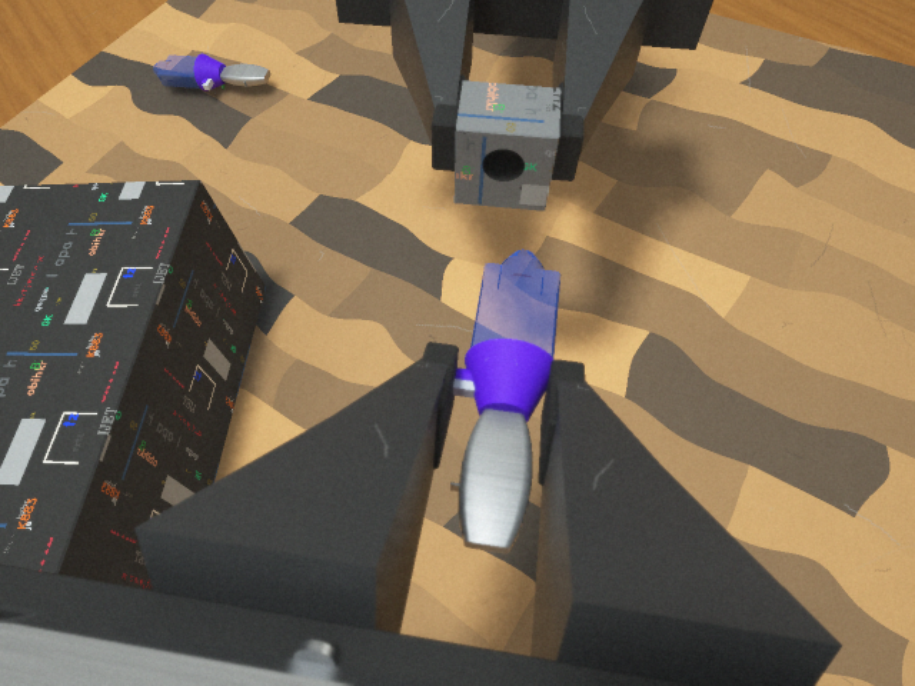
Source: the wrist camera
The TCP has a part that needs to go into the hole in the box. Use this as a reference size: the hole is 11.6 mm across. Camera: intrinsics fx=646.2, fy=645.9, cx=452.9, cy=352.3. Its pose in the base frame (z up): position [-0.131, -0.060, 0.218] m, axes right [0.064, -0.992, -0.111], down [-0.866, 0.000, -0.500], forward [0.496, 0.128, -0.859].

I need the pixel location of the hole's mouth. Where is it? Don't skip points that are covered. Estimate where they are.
(503, 165)
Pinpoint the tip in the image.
(523, 257)
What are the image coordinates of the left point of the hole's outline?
(482, 164)
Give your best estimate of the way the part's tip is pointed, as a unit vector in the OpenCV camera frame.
[0.15, -0.82, 0.55]
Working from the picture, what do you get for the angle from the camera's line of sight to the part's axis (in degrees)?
47
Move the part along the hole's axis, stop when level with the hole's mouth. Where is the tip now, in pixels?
(529, 173)
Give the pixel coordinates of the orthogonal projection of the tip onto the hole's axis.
(495, 249)
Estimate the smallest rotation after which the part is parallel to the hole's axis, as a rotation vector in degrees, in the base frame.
[0, -4, 3]
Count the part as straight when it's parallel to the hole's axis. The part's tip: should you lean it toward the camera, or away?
toward
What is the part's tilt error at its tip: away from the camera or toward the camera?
The tip is off by 3° away from the camera.
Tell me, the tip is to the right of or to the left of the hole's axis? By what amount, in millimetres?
7 mm right
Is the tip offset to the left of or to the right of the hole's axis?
Right
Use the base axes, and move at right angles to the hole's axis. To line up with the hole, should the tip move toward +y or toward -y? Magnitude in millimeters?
7 mm +y
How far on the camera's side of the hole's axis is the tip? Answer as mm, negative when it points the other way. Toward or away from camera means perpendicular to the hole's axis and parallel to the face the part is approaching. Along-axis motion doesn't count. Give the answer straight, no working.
-2
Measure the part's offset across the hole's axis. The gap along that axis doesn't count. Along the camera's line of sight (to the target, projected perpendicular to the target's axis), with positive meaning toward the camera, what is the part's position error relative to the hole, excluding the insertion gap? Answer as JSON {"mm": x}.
{"mm": -2}
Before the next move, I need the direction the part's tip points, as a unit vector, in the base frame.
[0.99, -0.08, -0.08]
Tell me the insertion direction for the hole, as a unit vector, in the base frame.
[1.00, -0.04, -0.02]
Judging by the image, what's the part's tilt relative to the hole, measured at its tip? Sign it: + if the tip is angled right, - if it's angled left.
3°
